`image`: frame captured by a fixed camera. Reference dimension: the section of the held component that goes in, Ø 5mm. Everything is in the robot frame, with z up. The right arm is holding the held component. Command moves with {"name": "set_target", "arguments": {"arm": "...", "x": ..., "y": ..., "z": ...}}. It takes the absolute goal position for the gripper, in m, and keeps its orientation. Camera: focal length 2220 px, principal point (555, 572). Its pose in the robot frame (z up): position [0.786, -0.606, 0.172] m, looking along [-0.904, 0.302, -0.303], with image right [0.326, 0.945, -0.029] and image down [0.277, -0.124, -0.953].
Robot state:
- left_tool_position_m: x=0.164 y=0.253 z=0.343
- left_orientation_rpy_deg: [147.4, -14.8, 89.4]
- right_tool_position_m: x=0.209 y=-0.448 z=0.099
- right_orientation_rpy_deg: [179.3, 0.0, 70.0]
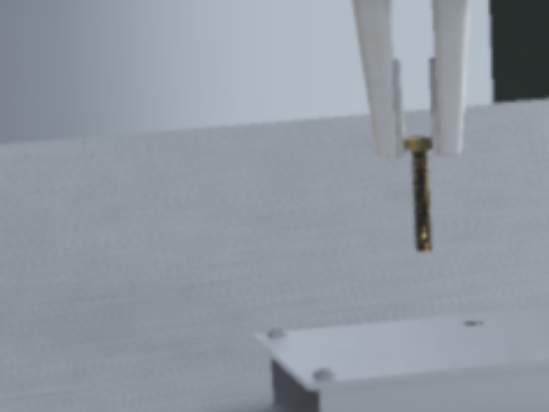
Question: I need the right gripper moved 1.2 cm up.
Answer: {"name": "set_target", "arguments": {"arm": "right", "x": 0.209, "y": -0.448, "z": 0.111}}
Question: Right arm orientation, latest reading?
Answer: [179.3, 0.0, 70.0]
